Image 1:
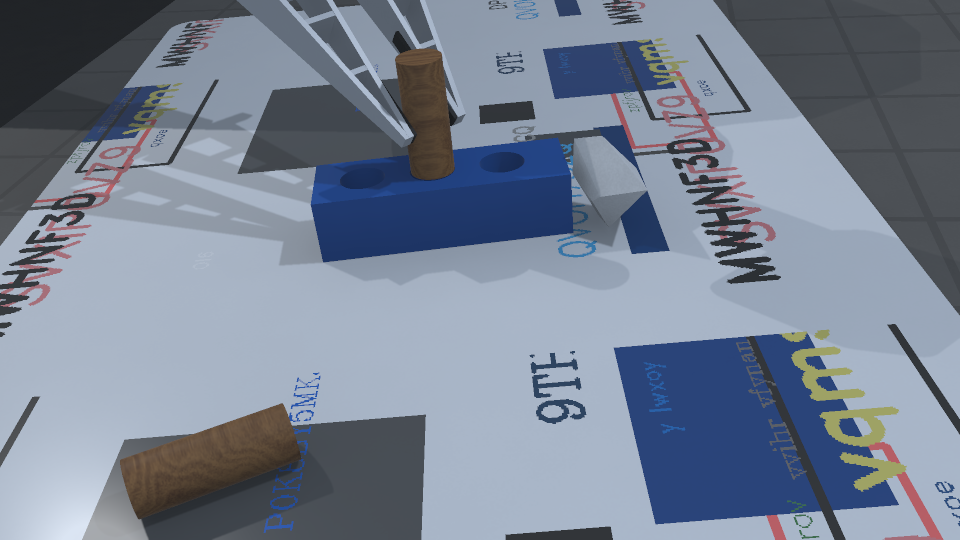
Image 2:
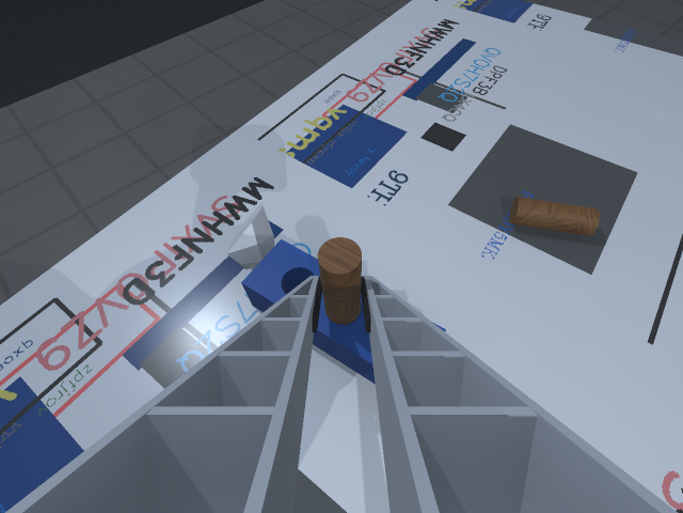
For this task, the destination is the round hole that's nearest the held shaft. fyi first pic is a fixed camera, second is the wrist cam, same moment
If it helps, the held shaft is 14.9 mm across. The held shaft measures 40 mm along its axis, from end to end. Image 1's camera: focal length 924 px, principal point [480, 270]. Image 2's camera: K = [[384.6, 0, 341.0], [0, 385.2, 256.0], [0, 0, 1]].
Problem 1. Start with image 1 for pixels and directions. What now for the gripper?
It's lined up and straight, so push it straight in.

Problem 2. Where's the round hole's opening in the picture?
[432, 170]

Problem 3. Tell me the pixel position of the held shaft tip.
[432, 169]

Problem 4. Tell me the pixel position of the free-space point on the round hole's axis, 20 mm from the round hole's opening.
[425, 115]

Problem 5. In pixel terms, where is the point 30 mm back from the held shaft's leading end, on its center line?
[422, 86]

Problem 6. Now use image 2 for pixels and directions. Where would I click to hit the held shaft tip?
[342, 308]

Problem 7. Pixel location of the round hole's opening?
[343, 308]

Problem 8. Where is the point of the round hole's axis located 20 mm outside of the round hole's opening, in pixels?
[342, 284]

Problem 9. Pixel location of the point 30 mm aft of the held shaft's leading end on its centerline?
[340, 270]

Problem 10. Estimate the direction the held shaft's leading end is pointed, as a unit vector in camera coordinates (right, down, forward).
[0.03, 0.56, 0.83]

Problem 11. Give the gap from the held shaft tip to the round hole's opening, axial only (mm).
0.2 mm

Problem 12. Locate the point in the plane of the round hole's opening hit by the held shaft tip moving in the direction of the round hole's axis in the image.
[342, 308]

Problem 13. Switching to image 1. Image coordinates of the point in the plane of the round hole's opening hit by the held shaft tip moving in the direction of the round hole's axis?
[432, 169]

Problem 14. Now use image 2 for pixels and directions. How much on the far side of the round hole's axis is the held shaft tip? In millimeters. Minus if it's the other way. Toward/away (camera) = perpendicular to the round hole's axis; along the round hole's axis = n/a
0.0
